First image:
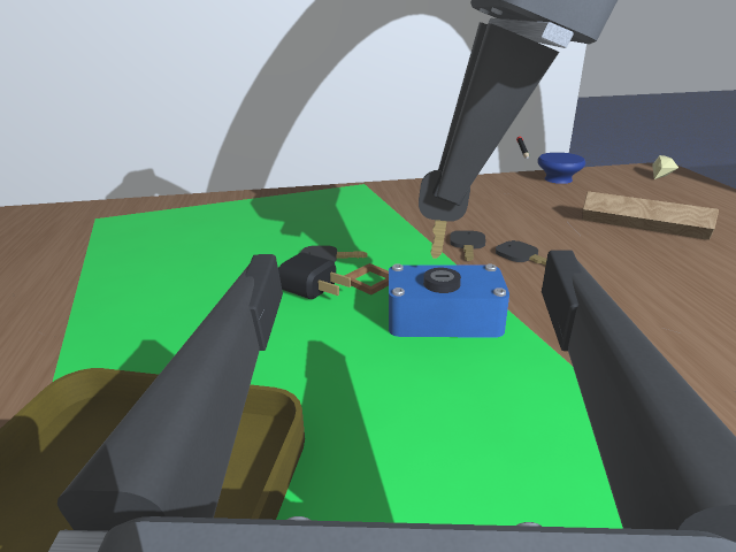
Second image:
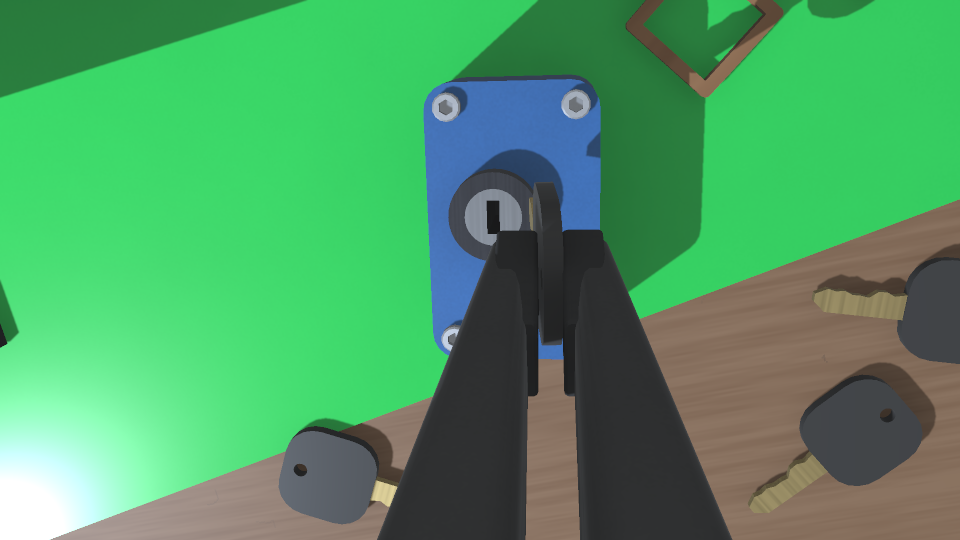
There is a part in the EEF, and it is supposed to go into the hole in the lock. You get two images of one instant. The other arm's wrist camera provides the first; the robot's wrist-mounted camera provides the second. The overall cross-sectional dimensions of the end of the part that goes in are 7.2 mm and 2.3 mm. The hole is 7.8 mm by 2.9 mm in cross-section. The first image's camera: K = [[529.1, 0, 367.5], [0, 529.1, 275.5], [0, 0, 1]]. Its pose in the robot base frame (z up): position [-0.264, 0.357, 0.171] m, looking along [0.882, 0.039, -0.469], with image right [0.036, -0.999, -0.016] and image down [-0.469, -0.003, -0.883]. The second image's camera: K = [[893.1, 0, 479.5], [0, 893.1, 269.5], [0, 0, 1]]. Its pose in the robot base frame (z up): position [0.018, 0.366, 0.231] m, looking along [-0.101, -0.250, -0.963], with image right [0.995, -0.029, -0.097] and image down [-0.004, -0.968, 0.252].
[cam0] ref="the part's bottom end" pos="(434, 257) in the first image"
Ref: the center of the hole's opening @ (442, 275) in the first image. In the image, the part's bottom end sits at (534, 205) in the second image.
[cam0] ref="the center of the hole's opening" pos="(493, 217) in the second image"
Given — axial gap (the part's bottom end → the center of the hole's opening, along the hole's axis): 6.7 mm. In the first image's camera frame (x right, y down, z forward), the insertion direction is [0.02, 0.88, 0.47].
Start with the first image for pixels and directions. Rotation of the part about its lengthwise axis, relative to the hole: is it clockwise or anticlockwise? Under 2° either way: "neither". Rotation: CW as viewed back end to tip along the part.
neither
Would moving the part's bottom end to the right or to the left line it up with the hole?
right
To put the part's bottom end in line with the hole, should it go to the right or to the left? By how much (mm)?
right, 5.0 mm
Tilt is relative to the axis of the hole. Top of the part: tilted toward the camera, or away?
Away
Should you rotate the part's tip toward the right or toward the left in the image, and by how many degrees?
Toward the right, 5.7°
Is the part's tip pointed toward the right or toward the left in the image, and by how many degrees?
Toward the left, 5.7°
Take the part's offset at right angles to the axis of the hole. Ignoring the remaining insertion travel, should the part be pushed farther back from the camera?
No.
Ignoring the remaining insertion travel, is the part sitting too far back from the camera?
Yes.
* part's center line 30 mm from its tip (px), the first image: (442, 207)
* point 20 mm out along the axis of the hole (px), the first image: (444, 243)
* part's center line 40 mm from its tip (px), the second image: (549, 270)
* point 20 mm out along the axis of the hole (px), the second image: (485, 236)
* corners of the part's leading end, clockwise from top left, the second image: (528, 200), (539, 200), (539, 209), (528, 209)
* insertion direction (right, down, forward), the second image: [0.10, -0.25, 0.96]
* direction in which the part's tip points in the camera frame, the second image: [-0.01, -0.36, 0.93]
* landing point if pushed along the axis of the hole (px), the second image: (535, 199)
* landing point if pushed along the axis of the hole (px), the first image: (433, 268)
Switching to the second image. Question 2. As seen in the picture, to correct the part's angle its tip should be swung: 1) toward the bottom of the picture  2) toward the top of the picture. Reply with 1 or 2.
1
